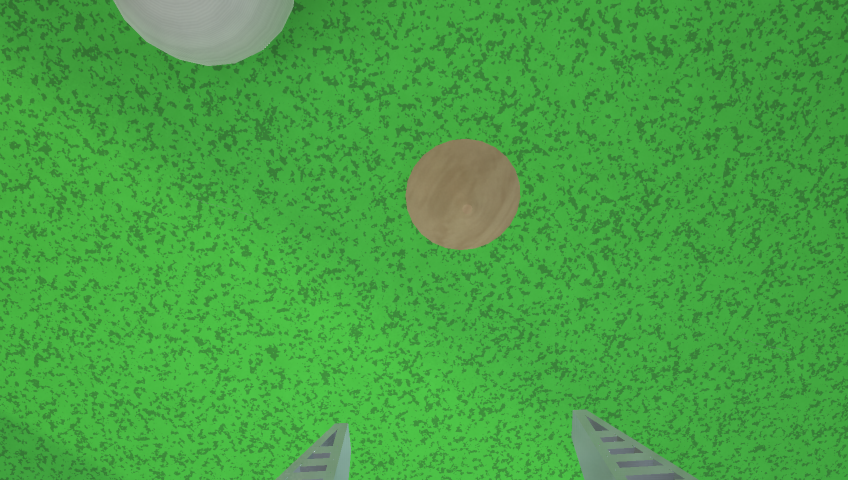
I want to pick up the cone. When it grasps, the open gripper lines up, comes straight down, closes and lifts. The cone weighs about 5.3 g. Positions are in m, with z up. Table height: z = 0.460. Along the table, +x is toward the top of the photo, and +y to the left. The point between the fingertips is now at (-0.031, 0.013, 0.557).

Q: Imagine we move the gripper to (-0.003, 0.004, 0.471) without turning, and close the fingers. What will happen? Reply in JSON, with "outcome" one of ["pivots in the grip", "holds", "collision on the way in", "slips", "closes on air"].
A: {"outcome": "slips"}

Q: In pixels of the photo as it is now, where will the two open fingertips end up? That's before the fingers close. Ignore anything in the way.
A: (395, 215) and (541, 207)

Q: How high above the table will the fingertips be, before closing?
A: 0.011 m
